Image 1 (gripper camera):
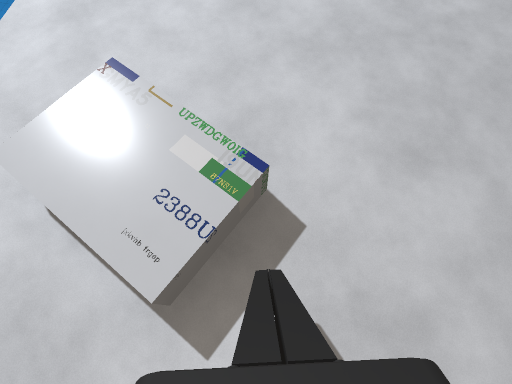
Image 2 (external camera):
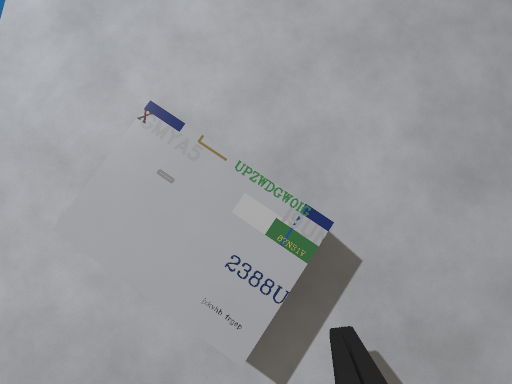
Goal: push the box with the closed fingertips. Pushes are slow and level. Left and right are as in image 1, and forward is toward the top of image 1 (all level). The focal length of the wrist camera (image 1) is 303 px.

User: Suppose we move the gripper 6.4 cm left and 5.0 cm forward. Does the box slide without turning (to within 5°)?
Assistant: Yes

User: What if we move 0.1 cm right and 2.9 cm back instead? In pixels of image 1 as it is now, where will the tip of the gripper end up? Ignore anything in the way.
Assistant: [271, 325]

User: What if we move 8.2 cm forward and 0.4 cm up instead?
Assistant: [266, 150]

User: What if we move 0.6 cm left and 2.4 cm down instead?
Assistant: [257, 277]

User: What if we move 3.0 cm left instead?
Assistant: [218, 273]

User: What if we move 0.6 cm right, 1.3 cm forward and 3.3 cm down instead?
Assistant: [274, 260]

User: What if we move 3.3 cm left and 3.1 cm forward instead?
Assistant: [216, 223]

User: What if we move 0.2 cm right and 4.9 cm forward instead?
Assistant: [270, 197]
